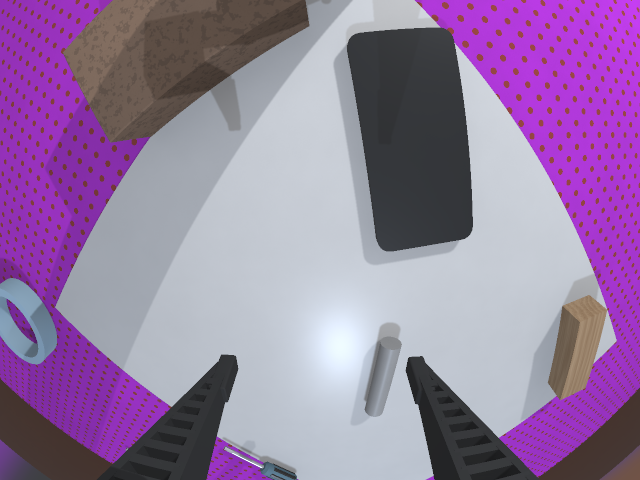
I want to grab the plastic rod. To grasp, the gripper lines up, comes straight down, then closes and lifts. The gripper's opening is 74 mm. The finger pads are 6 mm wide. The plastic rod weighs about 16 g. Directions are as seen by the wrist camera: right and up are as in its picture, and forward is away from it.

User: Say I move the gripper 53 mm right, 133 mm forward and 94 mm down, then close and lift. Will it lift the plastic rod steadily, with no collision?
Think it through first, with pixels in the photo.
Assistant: Open fingertips: [338, 406] and [419, 402]
Their height above the table: 6 mm
Way in: clear.
The fingers overlap it by 11 mm from their tips.
Width at the pads: 16 mm
Once gripped, the pads press on it head-on.
Weight: about 16 g
Center of mass: [382, 379], 36 mm horizontally from the middle of where it's gripped
The pads can hold that.
Answer: Yes.

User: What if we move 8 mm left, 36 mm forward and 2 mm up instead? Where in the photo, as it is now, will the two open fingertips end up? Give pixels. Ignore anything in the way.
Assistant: [239, 335] and [376, 337]

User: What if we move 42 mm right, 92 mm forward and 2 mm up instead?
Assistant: [328, 313] and [430, 311]

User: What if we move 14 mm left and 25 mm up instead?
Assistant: [204, 306] and [377, 310]

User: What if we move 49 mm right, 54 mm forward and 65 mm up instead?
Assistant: [342, 220] and [462, 222]

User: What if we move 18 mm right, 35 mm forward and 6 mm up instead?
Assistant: [286, 330] and [423, 328]

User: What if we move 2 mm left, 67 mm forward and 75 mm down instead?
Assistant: [265, 426] and [372, 427]

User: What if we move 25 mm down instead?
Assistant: [241, 410] and [402, 412]

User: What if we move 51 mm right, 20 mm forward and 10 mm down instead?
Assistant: [350, 368] and [485, 359]
